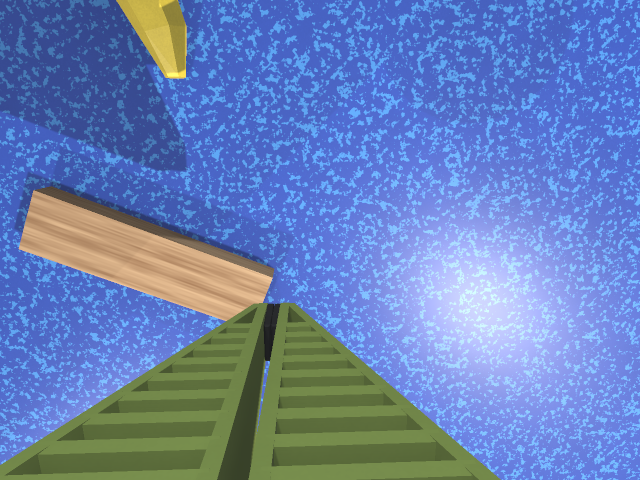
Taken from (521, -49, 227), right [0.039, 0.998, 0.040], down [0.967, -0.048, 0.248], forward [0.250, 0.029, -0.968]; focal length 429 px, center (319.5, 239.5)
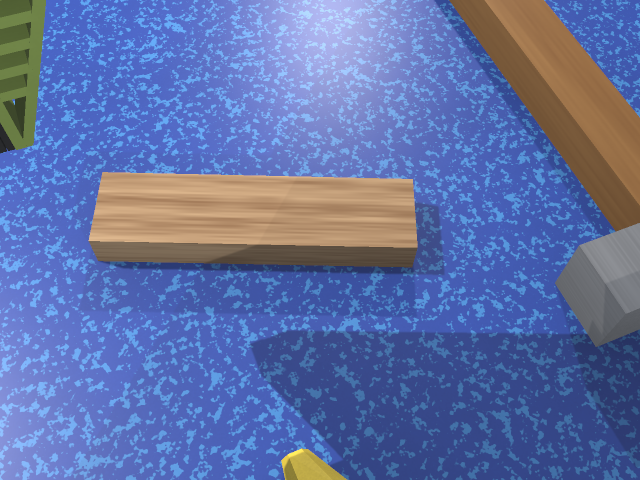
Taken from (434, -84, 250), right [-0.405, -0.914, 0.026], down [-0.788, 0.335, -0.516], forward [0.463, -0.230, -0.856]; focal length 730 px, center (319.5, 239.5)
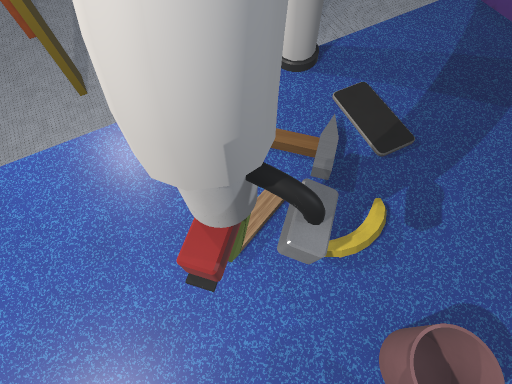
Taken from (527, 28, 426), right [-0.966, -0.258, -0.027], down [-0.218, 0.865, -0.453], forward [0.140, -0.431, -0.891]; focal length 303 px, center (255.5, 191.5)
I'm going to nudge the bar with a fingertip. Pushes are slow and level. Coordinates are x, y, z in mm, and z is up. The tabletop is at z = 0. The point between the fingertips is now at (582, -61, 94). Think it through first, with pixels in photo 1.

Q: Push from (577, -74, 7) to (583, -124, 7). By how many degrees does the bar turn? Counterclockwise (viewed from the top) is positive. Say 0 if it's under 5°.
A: Center of mass: (153, 259)
Path: (260, 242) to (165, 256)
Looking along the push, its line passes 1 mm right of the center of mass.
The fingertip meets that side 60° from head-on, so it slides along it, and the force ends up left of the center of mass.
That turns it clockwise.
Answer: -15
